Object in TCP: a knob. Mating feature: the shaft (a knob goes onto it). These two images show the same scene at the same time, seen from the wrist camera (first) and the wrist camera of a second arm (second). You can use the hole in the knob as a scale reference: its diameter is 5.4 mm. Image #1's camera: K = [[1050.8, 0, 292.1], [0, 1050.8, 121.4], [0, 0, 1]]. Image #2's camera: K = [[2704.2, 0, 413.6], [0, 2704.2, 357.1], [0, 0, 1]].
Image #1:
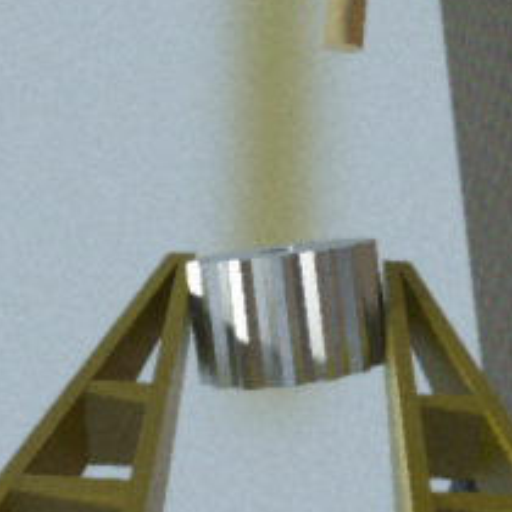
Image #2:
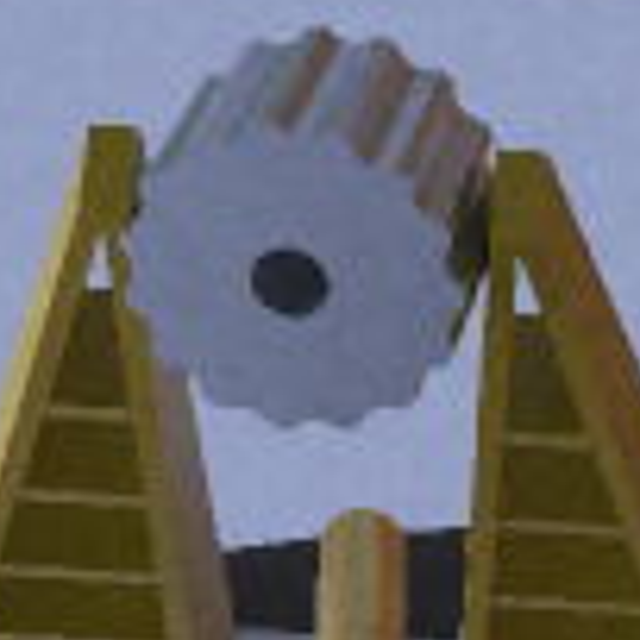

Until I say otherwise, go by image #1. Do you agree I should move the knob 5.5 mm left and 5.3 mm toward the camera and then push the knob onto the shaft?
Not yet. That move goes the wrong way. Swing the knob's rear end 12° left and 7° toward the camera, pivoting on its leading end. Move the knob 5.5 mm right and 5.3 mm toward the camera. Then guide it straight on.
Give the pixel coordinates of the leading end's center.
(280, 250)
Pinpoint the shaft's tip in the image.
(342, 48)
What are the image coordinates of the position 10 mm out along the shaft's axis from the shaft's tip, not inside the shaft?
(335, 127)
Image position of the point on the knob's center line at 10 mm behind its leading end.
(289, 330)
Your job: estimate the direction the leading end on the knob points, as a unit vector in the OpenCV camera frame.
[-0.12, -0.99, 0.06]
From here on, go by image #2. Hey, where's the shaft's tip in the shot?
(363, 545)
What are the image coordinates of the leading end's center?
(289, 282)
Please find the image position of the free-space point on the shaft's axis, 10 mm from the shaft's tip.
(365, 465)
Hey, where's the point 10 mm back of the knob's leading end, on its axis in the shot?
(324, 211)
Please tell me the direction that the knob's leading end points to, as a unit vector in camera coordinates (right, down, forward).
[-0.21, 0.52, -0.83]
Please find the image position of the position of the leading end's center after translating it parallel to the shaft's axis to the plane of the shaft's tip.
(273, 463)
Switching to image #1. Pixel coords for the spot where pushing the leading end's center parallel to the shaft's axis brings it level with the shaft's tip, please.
(298, 54)
